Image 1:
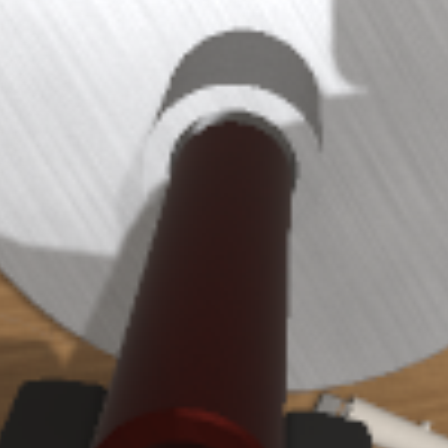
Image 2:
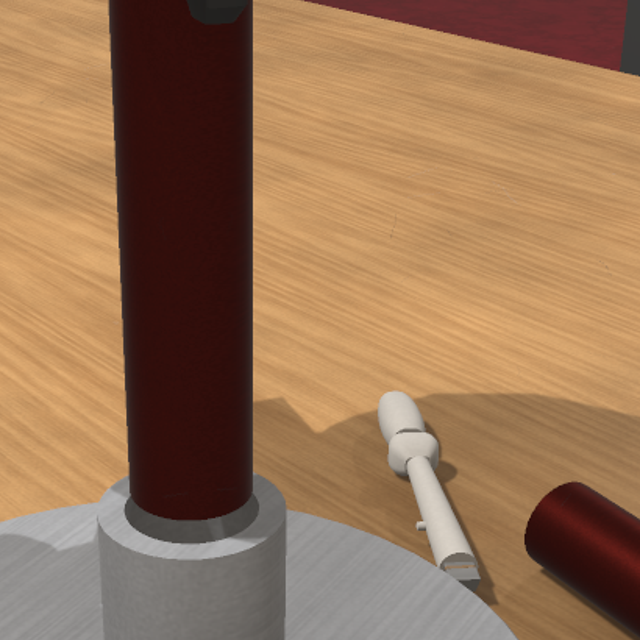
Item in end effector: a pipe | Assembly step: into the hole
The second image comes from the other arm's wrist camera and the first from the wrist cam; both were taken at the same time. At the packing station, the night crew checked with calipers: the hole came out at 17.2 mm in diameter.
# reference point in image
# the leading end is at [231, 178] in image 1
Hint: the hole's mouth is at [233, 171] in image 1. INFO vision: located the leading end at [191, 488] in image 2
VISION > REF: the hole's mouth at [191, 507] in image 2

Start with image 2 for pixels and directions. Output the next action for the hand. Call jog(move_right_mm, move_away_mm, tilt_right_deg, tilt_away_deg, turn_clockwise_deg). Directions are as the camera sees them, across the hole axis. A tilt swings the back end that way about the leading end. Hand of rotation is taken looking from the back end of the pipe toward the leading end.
jog(0.0, 0.0, 0, 0, 0)
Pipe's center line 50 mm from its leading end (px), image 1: [204, 356]
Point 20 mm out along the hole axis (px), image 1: [224, 227]
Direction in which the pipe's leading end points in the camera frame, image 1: [0.03, -0.27, 0.96]
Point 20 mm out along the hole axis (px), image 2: [188, 365]
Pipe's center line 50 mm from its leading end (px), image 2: [182, 97]
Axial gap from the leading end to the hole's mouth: 3 mm
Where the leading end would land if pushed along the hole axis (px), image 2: [191, 507]
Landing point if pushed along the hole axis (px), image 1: [233, 171]
